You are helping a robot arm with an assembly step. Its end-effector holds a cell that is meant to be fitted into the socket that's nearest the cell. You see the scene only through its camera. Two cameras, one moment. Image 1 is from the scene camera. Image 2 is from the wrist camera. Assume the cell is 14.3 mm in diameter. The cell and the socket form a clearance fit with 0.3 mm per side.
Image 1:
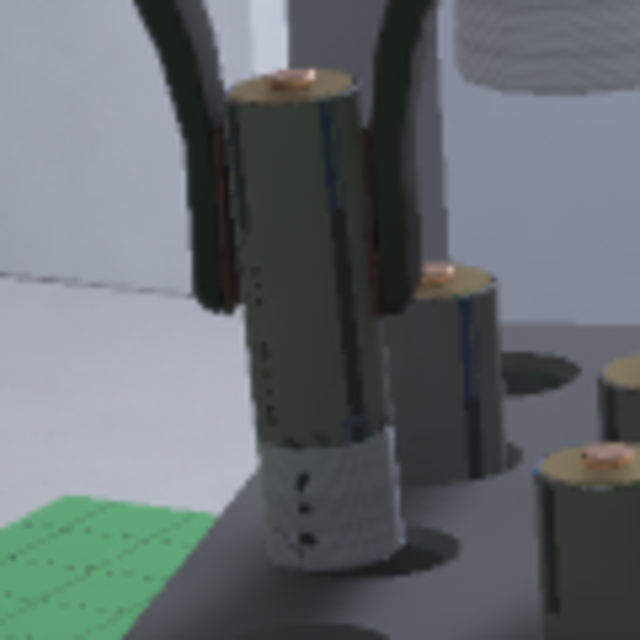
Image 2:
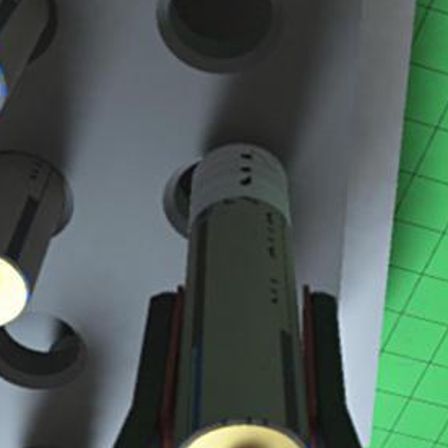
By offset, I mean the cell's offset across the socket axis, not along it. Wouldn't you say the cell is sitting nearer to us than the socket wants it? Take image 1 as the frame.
Yes
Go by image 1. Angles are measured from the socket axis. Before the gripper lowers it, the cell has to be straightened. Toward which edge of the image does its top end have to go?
Right
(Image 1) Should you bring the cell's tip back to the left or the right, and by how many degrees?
The left, 2°
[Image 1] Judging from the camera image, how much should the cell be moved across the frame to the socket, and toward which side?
4.1 mm toward the right
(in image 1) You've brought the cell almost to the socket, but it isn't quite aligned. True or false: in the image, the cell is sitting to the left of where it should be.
True
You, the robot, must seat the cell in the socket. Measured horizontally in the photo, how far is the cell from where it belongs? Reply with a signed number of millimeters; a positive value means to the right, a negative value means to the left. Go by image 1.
-4.1 mm
